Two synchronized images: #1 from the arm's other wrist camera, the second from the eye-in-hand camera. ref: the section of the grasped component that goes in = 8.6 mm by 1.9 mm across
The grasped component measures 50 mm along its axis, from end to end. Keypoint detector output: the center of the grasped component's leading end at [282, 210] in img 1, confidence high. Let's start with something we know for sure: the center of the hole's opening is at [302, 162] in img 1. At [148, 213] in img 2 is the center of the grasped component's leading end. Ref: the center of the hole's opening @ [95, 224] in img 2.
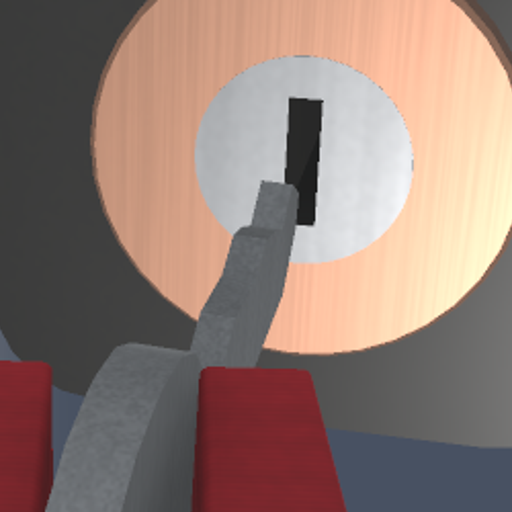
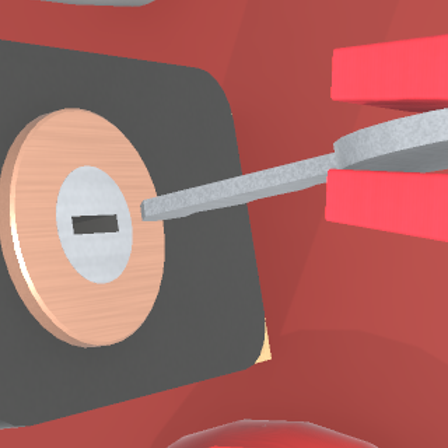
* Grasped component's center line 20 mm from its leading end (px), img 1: [212, 374]
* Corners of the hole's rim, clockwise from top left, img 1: [289, 97], [323, 99], [314, 226], [282, 223]
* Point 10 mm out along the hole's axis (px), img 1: [276, 223]
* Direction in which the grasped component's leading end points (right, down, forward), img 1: [0.28, -0.57, 0.77]
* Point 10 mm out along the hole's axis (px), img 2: [161, 210]
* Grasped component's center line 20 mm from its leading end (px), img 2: [287, 179]
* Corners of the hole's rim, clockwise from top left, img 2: [71, 216], [116, 214], [119, 231], [73, 234]
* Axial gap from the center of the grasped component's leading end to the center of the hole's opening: 8 mm
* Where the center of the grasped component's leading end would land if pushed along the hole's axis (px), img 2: [95, 224]
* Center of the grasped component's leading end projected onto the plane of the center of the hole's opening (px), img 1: [302, 162]

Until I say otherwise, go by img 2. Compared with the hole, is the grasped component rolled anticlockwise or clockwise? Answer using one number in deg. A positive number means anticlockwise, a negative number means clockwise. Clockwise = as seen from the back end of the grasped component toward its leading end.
-2

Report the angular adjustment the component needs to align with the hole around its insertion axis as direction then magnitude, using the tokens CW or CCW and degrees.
CCW 2

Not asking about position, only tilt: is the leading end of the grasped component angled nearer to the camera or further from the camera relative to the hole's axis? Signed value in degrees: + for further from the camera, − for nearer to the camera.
3

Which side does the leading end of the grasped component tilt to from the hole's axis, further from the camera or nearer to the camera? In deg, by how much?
3° further

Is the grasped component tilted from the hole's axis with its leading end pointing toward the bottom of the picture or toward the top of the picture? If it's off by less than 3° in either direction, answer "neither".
neither
